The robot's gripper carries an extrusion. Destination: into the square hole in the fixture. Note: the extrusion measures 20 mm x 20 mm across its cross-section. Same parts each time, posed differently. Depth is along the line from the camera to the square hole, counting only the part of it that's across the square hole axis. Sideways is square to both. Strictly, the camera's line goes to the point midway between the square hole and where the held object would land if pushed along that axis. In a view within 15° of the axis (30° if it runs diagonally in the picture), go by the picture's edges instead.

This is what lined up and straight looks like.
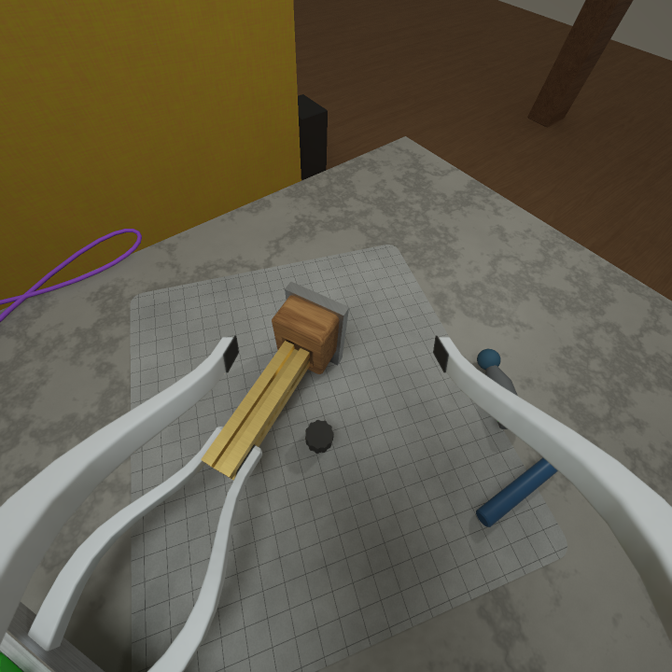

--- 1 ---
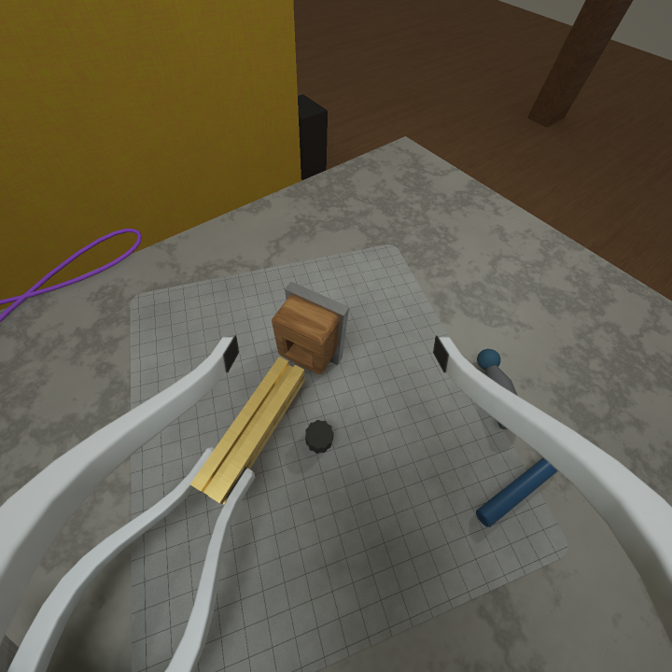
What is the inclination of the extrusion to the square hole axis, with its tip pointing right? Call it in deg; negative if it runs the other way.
0
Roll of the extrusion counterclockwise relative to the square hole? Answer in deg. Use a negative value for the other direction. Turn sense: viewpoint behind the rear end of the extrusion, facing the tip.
-2
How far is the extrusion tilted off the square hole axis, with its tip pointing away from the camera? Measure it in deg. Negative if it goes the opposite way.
0
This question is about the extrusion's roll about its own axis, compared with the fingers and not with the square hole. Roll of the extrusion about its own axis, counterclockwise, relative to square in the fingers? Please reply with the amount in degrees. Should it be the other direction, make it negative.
-4
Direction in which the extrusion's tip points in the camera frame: [0.46, -0.74, 0.49]

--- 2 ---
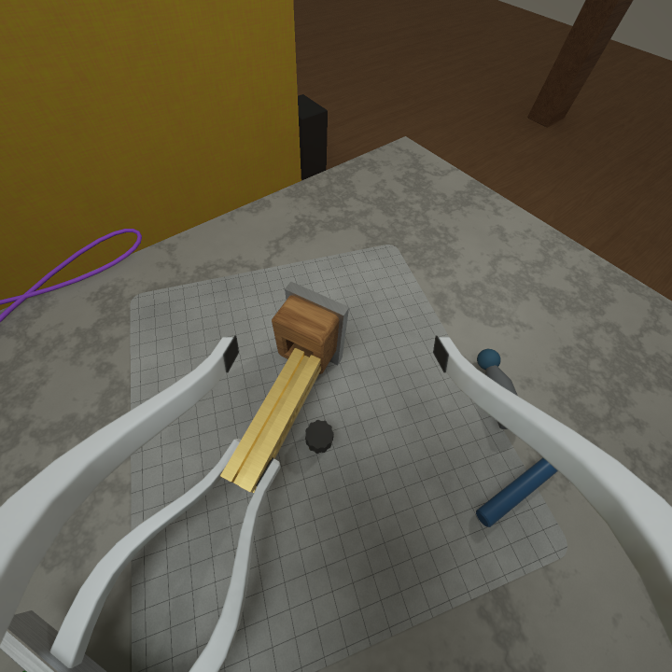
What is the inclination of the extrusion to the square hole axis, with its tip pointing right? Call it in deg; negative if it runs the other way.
-4
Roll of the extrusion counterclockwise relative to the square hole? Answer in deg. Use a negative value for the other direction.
-1
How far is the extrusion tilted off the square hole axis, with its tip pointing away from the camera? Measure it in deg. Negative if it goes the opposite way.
-2
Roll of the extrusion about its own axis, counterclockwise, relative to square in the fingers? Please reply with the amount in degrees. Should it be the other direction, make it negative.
0
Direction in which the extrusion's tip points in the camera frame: [0.42, -0.79, 0.45]

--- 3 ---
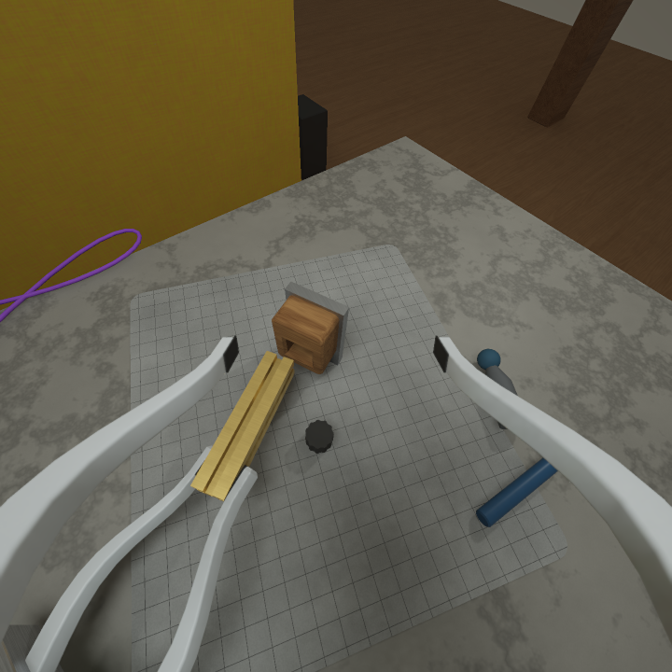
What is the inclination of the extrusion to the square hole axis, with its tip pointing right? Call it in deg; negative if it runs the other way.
-6
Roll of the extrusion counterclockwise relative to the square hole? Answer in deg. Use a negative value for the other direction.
-1
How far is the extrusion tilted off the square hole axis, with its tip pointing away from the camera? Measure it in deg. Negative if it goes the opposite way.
4
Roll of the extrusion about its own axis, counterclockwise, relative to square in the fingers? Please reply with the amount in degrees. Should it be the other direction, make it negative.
-24
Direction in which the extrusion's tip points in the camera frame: [0.34, -0.77, 0.54]

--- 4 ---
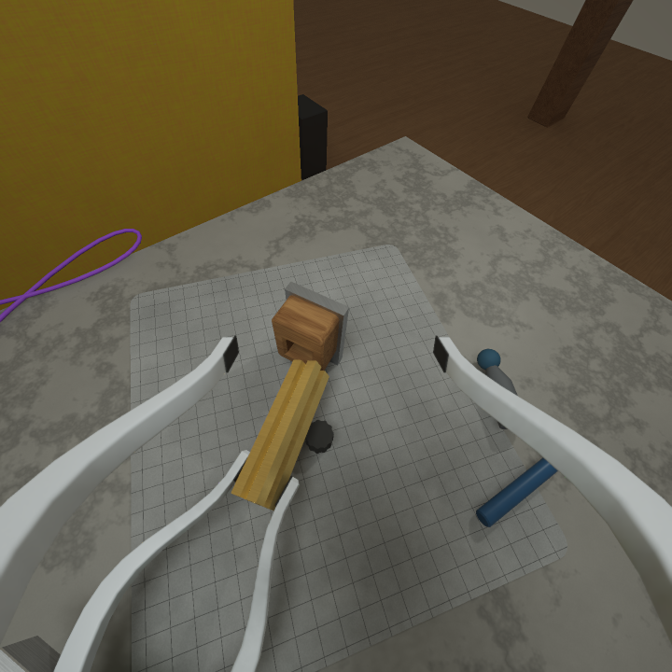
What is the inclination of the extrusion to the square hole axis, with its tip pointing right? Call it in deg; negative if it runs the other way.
-8
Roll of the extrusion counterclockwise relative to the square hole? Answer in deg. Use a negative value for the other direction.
30
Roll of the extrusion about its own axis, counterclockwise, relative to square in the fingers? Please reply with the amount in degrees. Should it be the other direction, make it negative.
30
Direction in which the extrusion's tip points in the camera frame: [0.33, -0.80, 0.51]

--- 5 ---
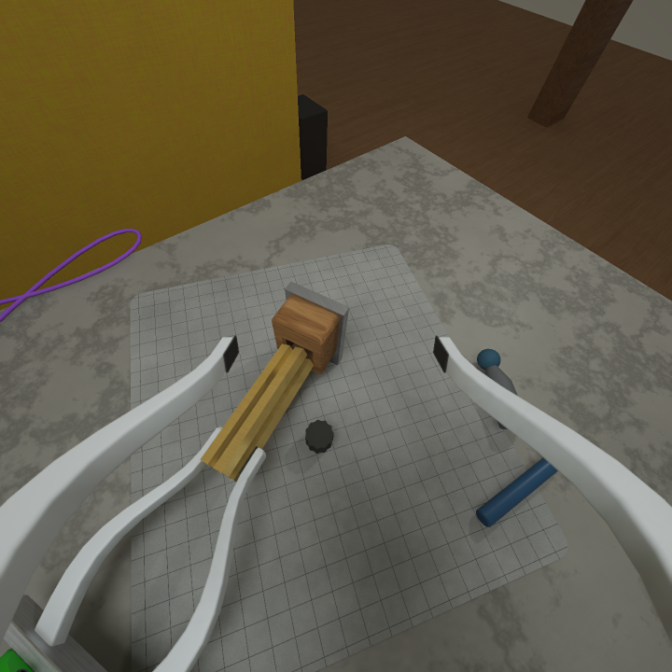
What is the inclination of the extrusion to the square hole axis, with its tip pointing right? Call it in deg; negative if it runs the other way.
0
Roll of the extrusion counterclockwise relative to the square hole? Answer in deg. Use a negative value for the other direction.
24
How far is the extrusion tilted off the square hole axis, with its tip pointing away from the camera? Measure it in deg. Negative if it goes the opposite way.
0
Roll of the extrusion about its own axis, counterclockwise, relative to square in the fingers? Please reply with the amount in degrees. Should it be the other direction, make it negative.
18
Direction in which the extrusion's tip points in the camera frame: [0.46, -0.75, 0.49]

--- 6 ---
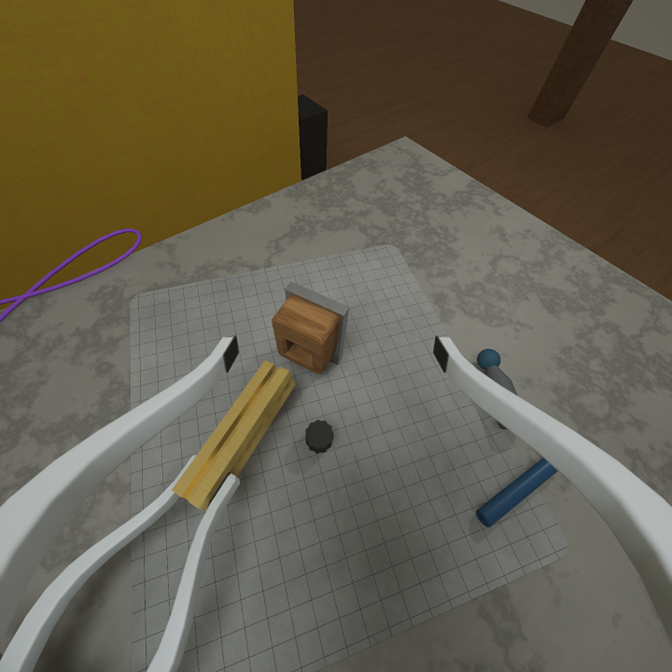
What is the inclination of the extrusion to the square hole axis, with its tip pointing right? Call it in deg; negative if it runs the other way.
0
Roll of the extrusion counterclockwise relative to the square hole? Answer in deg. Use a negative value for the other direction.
9
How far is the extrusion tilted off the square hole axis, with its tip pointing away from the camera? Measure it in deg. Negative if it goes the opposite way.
0
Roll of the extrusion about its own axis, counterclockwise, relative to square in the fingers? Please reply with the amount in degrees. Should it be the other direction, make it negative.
0
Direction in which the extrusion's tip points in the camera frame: [0.46, -0.74, 0.49]
